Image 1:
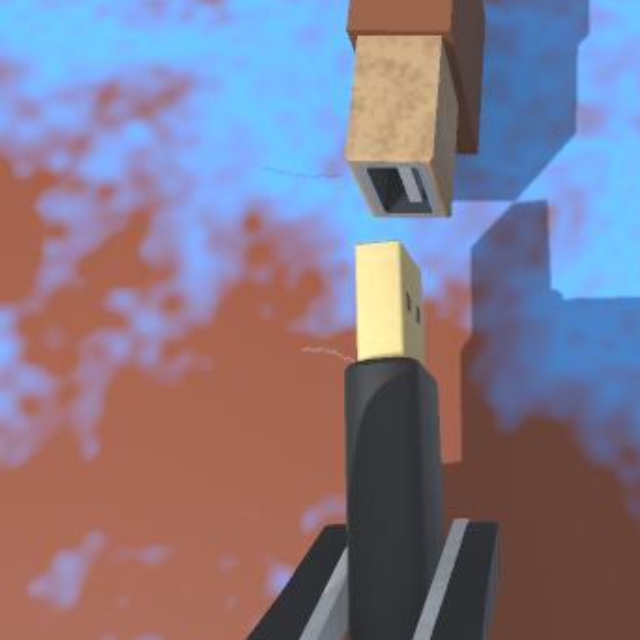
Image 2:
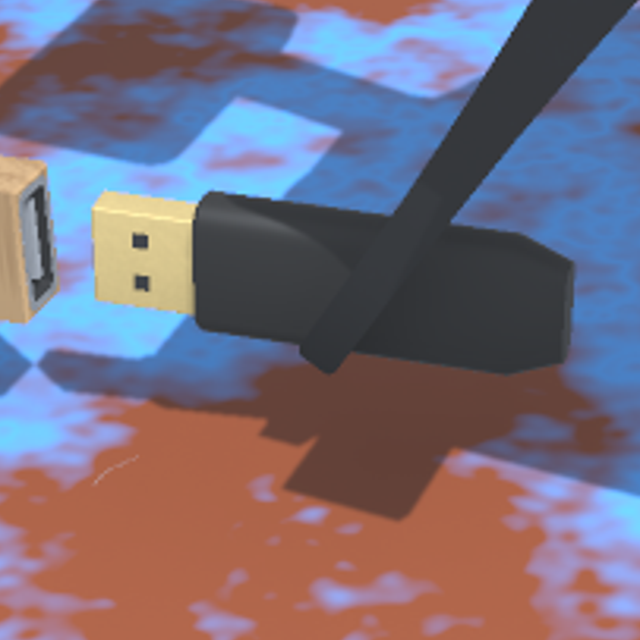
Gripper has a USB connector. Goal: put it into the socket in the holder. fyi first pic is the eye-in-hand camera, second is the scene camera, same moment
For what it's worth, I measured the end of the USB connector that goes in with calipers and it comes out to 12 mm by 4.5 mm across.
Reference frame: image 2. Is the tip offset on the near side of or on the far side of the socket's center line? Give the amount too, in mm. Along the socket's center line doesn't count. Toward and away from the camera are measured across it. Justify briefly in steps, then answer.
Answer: Image 2: tip at (98, 245), socket at (38, 243)
Image 1: tip at (389, 257), socket at (400, 191)
Let g be the gap along the axis, d the offset away from image 2's camera, and s the offset downward in image 2
s ≈ -0.6 mm
In image 2 it looks 6.6 mm out along the axis: 0.9 g + 0.43 d = 6.6
In image 1 it looks -0.6 mm across the axis (right is positive): 0.95 d - 0.31 s = -0.6
Solving: g = 7.7 mm, d = -0.8 mm
Answer: 0.8 mm to the near side
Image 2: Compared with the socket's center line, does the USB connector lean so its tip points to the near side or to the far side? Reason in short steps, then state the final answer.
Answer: If it were straight, the USB connector would be seen about 66° from end-on
It's seen about 73° from end-on
Its back end leans 73 - 66 = 7° to the far side, so its tip points to the near side
Answer: near side
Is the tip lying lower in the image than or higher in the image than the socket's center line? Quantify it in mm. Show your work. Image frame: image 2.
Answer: Tip at (98, 245), socket at (38, 243)
Gap along the axis ≈ 7.8 mm
Pushed straight in, it lands at (36, 237)
Its miss has a component of 5.4 px toward the top of the picture
Scale that way ≈ 8.9 px/mm
Offset = 5.4 / 8.9 = 0.6 mm
Answer: 0.6 mm higher
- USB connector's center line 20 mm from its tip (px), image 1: (395, 455)
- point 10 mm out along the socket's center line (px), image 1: (393, 280)
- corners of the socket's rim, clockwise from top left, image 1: (365, 166), (417, 167), (433, 213), (385, 213)
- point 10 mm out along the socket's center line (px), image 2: (119, 253)
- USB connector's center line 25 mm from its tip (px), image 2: (314, 276)
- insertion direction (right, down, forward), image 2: [-0.94, -0.15, 0.30]
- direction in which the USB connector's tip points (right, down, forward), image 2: [-0.97, -0.16, 0.19]
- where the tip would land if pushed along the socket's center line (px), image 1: (395, 187)
